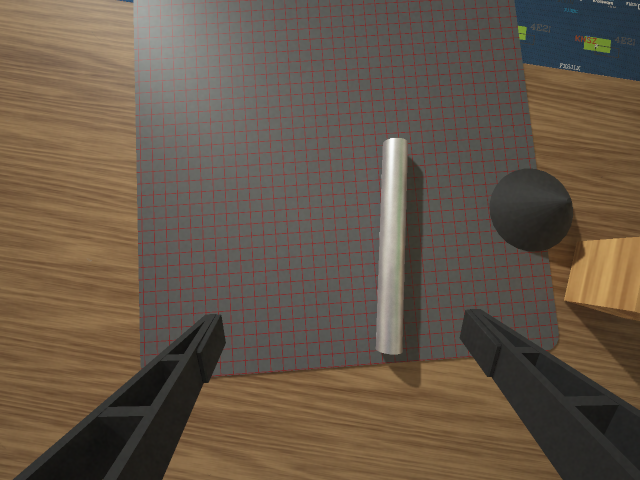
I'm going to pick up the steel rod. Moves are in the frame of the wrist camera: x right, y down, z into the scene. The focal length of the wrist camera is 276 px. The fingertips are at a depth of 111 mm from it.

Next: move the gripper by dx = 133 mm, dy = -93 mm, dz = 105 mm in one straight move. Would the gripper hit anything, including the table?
No
